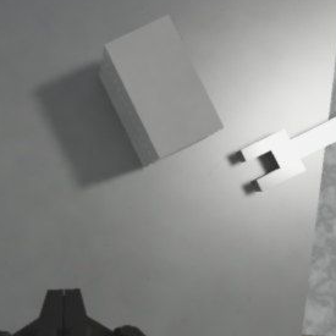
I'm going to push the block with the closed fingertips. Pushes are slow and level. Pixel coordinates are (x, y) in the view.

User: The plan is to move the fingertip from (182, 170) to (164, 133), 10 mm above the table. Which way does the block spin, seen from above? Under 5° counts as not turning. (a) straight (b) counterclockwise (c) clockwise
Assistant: a
